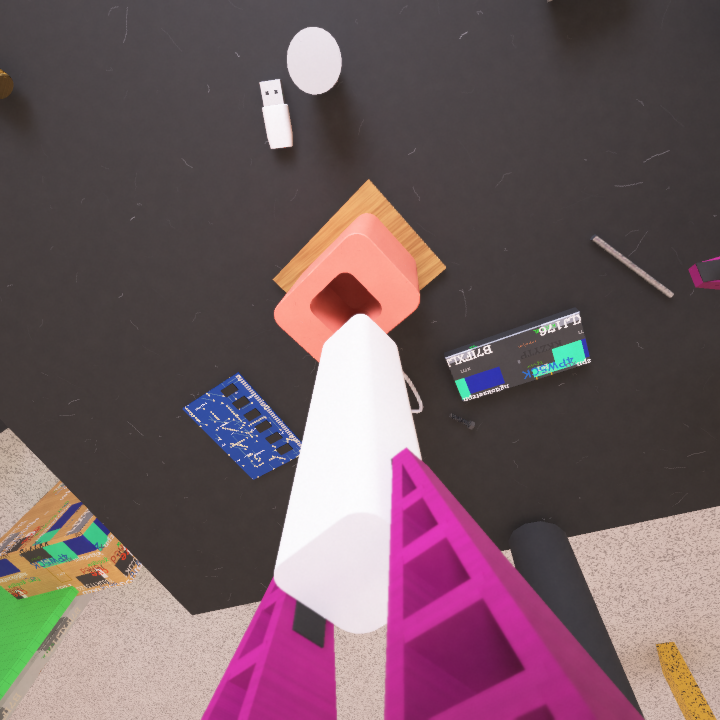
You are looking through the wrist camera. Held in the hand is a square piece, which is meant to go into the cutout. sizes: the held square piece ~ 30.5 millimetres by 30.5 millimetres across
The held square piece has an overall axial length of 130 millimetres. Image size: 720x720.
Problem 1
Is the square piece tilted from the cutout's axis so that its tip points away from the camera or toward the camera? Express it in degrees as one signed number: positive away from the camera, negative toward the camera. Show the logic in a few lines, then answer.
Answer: If it were straight, the square piece would be seen about 27° from end-on
It's seen about 23° from end-on
Its rear end leans 27 - 23 = 4° toward the camera, so its tip points away from the camera
So: 4

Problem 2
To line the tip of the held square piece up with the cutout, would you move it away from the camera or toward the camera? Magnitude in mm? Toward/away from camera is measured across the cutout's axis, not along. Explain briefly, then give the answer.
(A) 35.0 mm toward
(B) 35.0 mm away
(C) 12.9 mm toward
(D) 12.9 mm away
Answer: Tip at [360, 349], cutout at [345, 308]
Gap along the axis ≈ 17.4 mm
Pushed straight in, it lands at [363, 335]
Its miss has a component of 22.2 px away from the camera
Scale that way ≈ 1.72 px/mm
Offset = 22.2 / 1.72 = 12.9 mm
So: C

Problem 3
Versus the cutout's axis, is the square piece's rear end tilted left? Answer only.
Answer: No
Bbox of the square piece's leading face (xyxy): [317, 309, 402, 387]
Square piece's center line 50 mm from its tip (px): [360, 398]
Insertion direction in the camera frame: [0.09, -0.46, 0.88]
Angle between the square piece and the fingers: 0°
